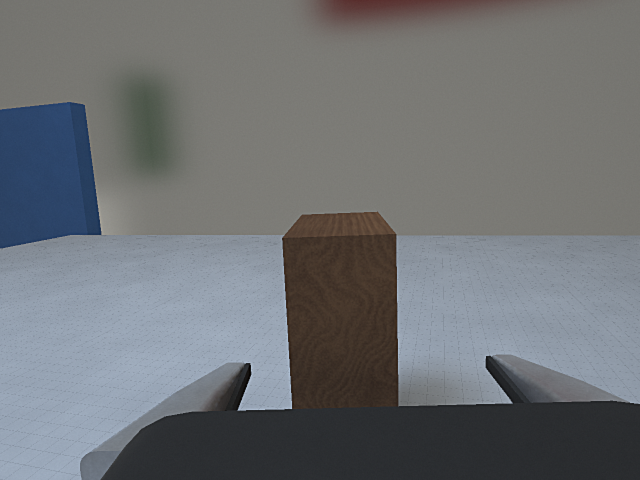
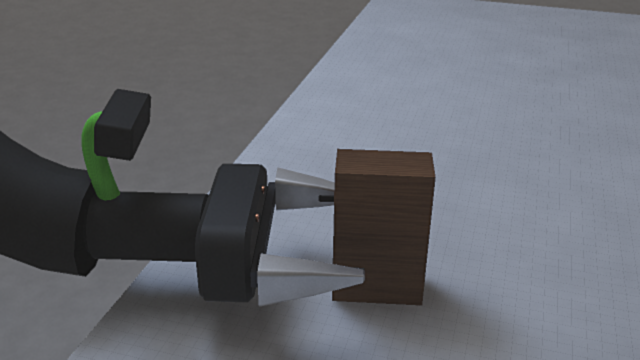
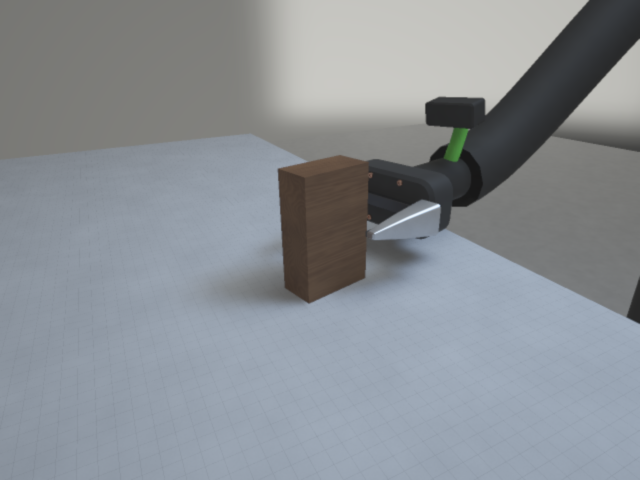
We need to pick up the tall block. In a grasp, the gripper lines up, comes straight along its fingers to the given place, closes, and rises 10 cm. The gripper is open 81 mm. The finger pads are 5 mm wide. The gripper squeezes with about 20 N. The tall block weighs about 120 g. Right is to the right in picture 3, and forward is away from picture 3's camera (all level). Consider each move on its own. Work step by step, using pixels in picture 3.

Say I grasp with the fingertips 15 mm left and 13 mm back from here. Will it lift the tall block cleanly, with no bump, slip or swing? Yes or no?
Open fingertips: [279, 213] and [346, 241]
Their height above the table: 52 mm
Way in: clear.
The fingers overlap it by 40 mm from their tips.
Width at the pads: 33 mm
Once gripped, the pads press on it head-on.
Weight: about 120 g
Center of mass: [324, 227]
The pads can hold that.
Answer: Yes

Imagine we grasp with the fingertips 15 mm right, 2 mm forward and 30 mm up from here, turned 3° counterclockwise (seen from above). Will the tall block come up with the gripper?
Open fingertips: [312, 173] and [388, 193]
Their height above the table: 82 mm
Way in: clear.
The fingers overlap it by 8 mm from their tips.
Width at the pads: 32 mm
Once gripped, the pads press on it head-on.
Weight: about 120 g
Center of mass: [324, 227]
The pads can hold that.
Answer: Yes

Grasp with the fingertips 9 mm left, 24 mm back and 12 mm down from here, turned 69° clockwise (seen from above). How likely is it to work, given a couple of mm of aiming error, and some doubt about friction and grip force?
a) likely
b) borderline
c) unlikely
Open fingertips: [291, 267] and [340, 227]
Their height above the table: 39 mm
Way in: a finger hits the tall block at [351, 227].
Answer: c

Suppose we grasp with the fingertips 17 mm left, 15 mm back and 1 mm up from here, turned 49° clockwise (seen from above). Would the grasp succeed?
Open fingertips: [298, 248] and [316, 208]
Their height above the table: 52 mm
Way in: clear.
The fingers overlap it by 45 mm from their tips.
Width at the pads: 67 mm
Once gripped, the pads press on it head-on.
Weight: about 120 g
Center of mass: [324, 227]
The pads can hold that.
Answer: Yes.

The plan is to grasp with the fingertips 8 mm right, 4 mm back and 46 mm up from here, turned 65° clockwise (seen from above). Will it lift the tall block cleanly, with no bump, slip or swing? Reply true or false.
Open fingertips: [317, 179] and [356, 154]
Their height above the table: 97 mm
Way in: clear.
The fingers overlap it by 21 mm from their tips.
They meet a corner or a slope.
That's too steep for friction to hold.
Answer: false

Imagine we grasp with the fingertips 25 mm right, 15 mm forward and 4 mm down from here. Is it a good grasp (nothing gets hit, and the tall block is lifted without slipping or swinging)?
Open fingertips: [326, 205] and [395, 230]
Their height above the table: 48 mm
Way in: clear.
Between the pads: nothing. They close 9 mm short of it.
Answer: No.
